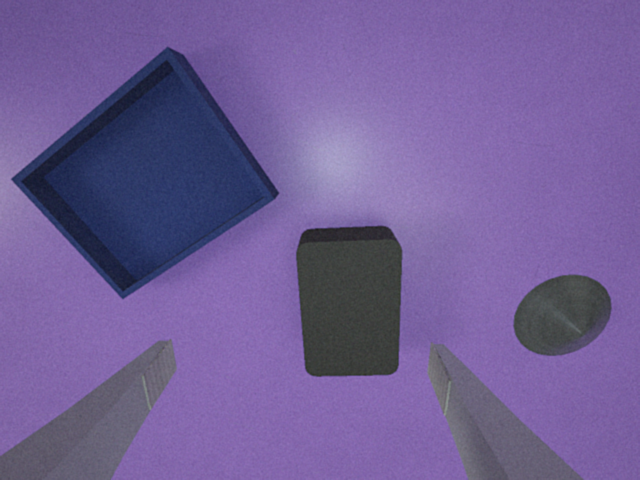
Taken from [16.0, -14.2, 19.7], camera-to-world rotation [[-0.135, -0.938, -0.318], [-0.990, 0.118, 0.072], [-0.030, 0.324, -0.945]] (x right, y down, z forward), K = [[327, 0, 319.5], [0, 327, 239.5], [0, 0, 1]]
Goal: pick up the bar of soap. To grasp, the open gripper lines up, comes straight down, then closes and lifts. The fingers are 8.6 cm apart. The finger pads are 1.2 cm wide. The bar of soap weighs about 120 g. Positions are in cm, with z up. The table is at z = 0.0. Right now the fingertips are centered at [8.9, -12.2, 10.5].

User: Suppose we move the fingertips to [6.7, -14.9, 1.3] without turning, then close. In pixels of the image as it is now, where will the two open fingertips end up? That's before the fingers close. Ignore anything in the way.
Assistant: [291, 282] and [430, 283]

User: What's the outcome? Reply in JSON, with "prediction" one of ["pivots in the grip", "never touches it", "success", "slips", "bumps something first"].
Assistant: {"prediction": "success"}
